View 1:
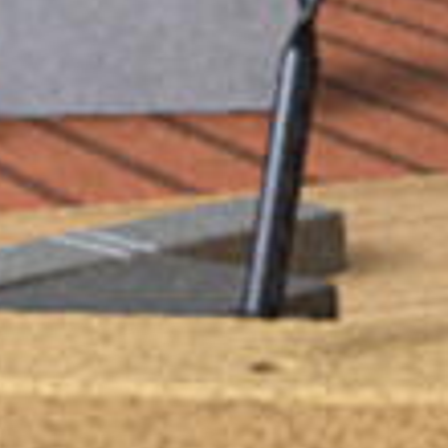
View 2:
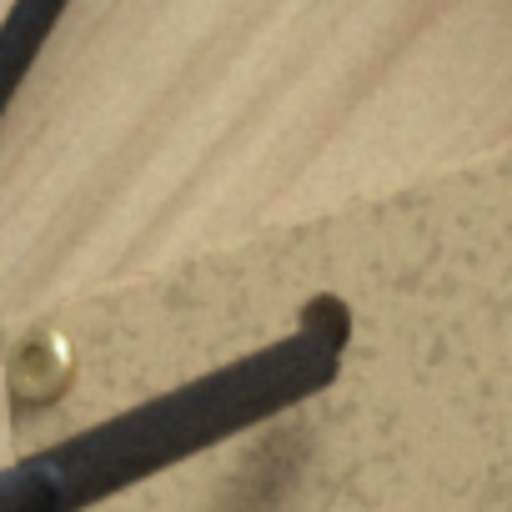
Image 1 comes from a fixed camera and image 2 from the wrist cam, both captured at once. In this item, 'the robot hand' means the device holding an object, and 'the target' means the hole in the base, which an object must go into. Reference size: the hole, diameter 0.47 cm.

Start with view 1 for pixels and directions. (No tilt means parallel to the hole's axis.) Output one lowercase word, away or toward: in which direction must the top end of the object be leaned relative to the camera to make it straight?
toward

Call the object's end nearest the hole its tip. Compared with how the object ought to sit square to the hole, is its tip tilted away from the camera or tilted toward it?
Toward it

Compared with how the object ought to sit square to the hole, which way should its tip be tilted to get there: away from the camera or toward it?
Away from the camera

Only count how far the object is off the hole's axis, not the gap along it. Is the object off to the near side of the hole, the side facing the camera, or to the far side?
far

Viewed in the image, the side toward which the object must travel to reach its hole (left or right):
Right

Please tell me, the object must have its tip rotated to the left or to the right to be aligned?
To the right.

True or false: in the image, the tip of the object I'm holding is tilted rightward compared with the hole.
False
